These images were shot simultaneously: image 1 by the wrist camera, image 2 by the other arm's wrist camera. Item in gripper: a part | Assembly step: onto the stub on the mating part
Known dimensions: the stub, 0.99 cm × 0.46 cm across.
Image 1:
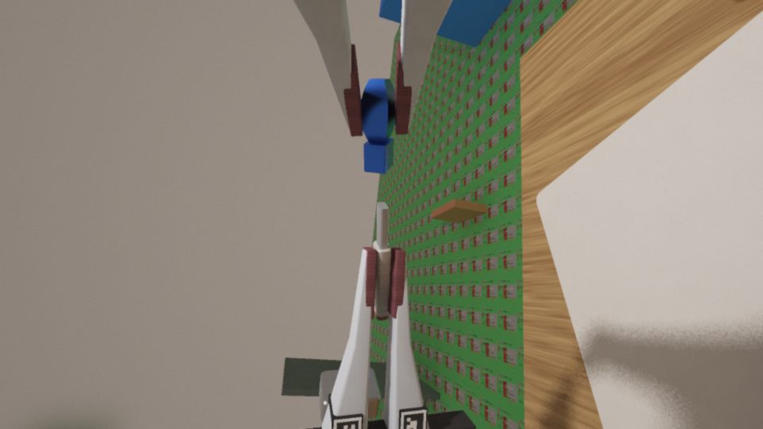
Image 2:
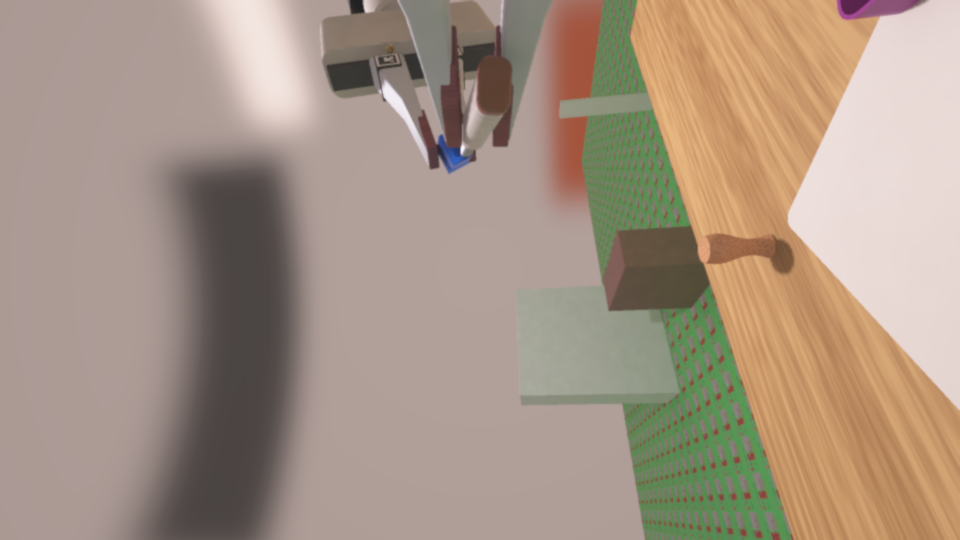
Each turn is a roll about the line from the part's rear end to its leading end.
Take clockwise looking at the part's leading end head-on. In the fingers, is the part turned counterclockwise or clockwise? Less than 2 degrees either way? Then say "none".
Counterclockwise
